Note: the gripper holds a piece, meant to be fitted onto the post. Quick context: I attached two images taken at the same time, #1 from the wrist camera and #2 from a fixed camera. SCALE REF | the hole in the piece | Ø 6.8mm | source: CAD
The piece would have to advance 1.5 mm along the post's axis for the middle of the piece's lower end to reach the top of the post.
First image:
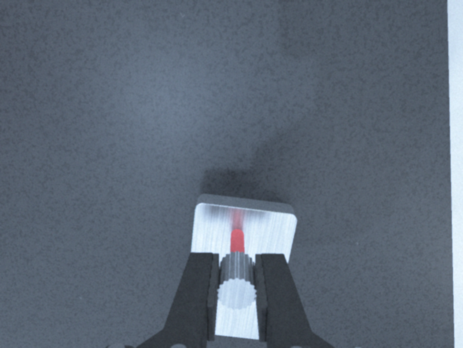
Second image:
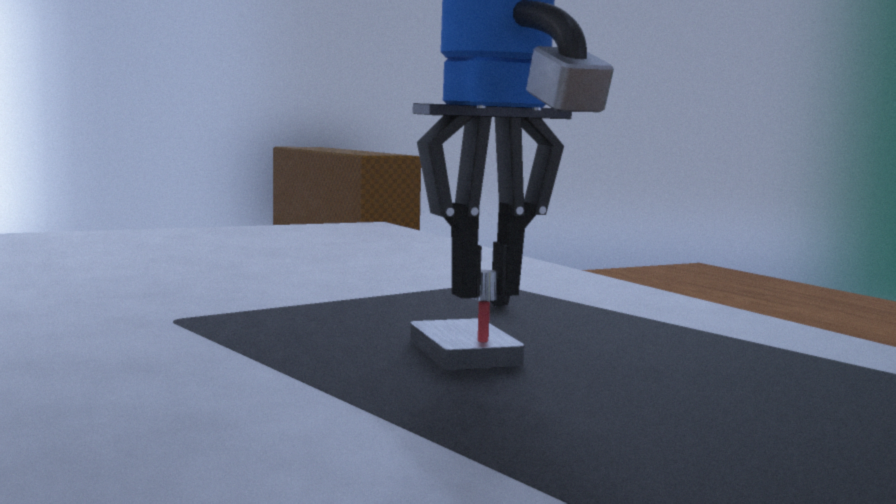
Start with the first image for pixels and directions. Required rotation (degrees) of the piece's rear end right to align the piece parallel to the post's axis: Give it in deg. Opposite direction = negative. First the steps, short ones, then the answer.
Leading end at [237, 265]
10 mm back along its center line: [236, 282]
If it were straight, that would be at [237, 281]
The difference has a component of 0.3 px left
At about 2.64 px/mm, that's 0.3 / 2.64 = 0.1 mm
Its rear end leans asin(0.1 / 10) = 1° that way, so its leading end points right
Answer: +1

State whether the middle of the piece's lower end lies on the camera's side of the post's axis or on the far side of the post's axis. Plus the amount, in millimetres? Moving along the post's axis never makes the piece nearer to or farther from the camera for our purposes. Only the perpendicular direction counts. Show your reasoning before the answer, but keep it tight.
The first image: leading end at [237, 265], post at [237, 263]
The second image: leading end at [484, 298], post at [484, 301]
Let g be the gap along the axis, d the offset away from the first image's camera, and s the offset to the right in the first image
s ≈ -0.1 mm
In the first image it looks 0.8 mm out along the axis: 0.57 g + 0.82 d = 0.8
In the second image it looks 1.4 mm out along the axis: 0.98 g + 0.16 d - 0.09 s = 1.4
Solving: g = 1.4 mm, d = 0.0 mm
Answer: 0.0 mm

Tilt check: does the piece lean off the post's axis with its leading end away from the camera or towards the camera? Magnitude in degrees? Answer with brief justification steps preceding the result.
Leading end at [237, 265]
10 mm back along its center line: [236, 282]
If it were straight, that would be at [237, 281]
The difference has a component of 0.9 px away from the camera
At about 2.21 px/mm, that's 0.9 / 2.21 = 0.4 mm
Its rear end leans asin(0.4 / 10) = 2° that way, so its leading end points towards the camera
Answer: Towards, 2°
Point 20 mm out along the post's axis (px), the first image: [237, 297]
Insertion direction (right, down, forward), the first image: [0.02, -0.32, 0.95]
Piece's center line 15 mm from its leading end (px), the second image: [485, 273]
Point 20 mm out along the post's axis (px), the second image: [485, 267]
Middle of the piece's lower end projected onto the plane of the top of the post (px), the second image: [484, 301]
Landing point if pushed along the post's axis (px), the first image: [237, 263]
